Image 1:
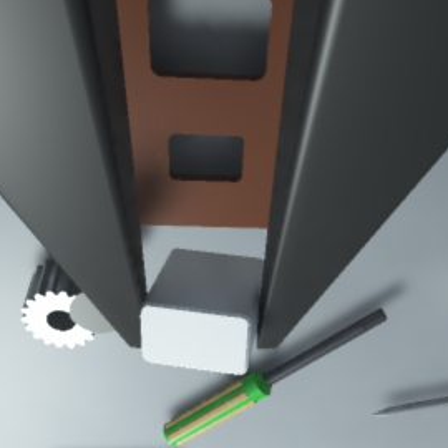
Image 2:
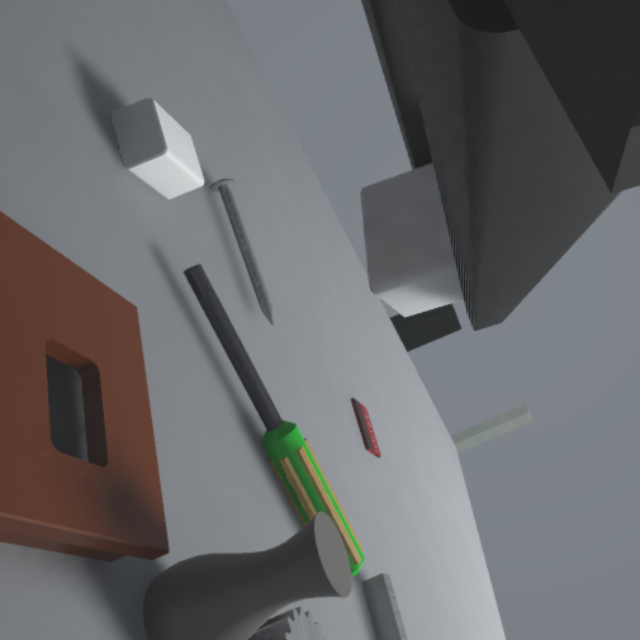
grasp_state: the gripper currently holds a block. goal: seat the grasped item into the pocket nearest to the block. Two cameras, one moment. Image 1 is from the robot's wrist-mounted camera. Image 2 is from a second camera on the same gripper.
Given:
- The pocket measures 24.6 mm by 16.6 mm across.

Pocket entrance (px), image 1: (206, 158)
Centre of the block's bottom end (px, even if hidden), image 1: (217, 280)
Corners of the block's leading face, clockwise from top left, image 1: (172, 248), (264, 259), (259, 310), (173, 299)
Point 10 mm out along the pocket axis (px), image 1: (206, 174)
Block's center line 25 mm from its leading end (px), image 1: (196, 335)
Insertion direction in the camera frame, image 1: [-0.04, -0.73, 0.69]
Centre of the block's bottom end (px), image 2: (381, 253)
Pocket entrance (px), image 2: (77, 402)
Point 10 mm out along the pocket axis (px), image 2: (124, 383)
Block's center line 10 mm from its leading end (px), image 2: (427, 238)
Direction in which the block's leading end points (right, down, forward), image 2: [-0.93, 0.29, 0.22]
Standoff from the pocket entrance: 67.5 mm
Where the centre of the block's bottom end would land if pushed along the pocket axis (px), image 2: (63, 386)
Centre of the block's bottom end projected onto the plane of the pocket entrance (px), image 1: (213, 148)
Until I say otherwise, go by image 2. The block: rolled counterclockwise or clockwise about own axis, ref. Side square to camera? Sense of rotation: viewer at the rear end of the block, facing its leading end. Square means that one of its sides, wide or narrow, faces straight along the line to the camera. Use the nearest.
Clockwise
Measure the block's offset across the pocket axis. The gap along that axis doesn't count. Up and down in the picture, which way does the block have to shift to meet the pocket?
Down
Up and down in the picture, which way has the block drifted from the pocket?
Up
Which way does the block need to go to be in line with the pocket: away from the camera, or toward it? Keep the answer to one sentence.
It needs to go away from the camera.
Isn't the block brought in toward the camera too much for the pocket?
Yes
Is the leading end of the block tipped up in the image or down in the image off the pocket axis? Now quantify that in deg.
Up, 4°
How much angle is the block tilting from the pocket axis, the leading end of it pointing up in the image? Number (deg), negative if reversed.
4
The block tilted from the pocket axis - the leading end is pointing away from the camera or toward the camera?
Away
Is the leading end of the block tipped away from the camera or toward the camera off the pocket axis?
Away
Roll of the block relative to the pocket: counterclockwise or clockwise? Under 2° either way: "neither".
neither
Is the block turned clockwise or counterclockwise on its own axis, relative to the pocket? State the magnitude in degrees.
Counterclockwise, 1°
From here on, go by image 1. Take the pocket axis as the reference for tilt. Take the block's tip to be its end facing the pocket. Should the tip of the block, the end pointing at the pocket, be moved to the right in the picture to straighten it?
No
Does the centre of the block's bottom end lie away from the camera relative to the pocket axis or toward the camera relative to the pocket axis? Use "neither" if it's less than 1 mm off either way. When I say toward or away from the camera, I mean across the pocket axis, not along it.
Toward
